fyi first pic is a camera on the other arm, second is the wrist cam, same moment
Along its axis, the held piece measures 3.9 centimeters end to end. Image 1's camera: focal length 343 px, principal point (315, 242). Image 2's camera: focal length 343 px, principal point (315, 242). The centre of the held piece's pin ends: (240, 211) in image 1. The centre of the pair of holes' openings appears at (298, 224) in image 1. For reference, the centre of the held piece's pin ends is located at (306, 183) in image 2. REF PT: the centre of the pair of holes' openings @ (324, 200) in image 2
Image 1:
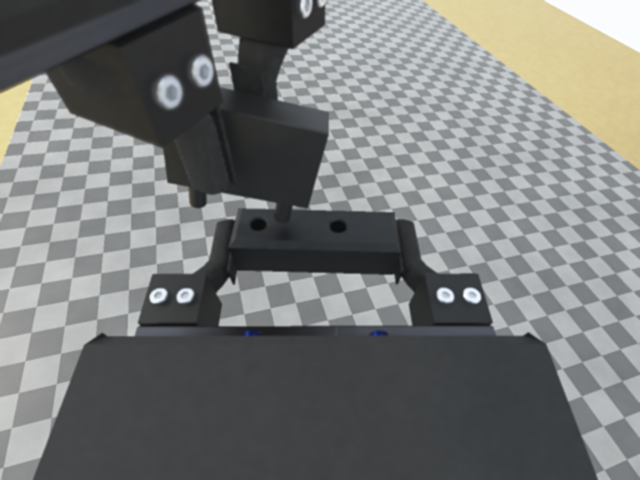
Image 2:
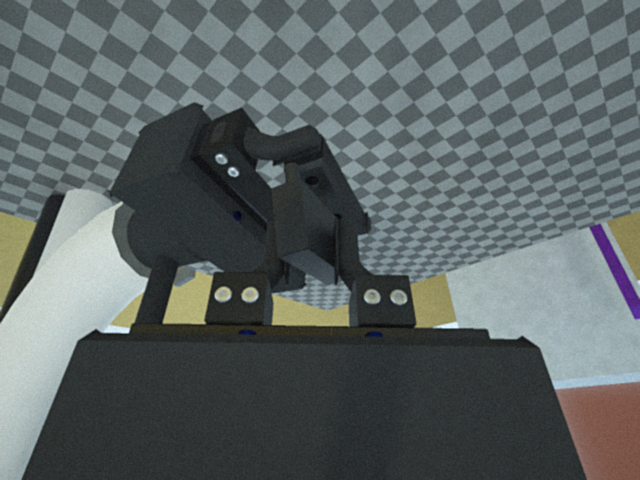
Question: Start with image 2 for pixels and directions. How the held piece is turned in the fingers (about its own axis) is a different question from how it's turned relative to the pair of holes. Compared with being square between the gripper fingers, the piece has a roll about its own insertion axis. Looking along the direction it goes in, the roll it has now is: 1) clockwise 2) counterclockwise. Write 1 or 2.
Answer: 2
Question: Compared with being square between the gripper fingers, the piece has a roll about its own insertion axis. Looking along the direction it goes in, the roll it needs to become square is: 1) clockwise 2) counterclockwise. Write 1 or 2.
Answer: 1
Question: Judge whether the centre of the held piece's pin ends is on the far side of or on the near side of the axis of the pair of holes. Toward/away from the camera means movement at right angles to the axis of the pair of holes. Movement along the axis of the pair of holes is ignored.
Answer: Near side
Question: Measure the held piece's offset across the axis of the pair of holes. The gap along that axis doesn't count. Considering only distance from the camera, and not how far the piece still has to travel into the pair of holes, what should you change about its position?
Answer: Move it farther from the camera
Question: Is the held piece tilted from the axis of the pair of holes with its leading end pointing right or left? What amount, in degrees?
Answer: Left, 8.0°
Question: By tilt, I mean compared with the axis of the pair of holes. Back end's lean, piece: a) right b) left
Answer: a
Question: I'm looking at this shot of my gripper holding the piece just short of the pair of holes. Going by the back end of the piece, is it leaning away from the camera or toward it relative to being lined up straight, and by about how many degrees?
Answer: Away from the camera, 10.0°
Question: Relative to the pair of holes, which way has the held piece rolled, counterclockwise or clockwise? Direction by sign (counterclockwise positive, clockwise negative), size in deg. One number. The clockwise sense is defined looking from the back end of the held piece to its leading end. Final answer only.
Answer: -0.1
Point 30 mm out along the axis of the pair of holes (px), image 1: (294, 153)
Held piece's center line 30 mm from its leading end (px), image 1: (247, 133)
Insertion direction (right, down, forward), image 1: [0.00, 0.62, 0.78]
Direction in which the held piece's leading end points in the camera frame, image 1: [-0.22, 0.64, 0.73]
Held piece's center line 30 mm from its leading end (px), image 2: (316, 248)
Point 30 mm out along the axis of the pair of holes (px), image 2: (325, 255)
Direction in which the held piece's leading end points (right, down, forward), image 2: [-0.13, -0.90, 0.41]
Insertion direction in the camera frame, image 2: [0.01, -0.83, 0.56]
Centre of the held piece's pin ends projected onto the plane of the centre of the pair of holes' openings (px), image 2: (307, 173)
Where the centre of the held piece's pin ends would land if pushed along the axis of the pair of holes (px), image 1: (243, 222)
